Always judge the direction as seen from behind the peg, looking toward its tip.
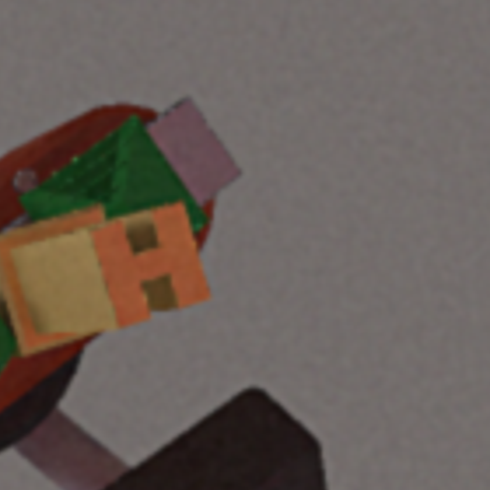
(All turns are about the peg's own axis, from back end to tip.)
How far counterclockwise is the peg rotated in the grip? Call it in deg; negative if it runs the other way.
+19

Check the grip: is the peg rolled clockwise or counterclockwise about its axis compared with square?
Counterclockwise
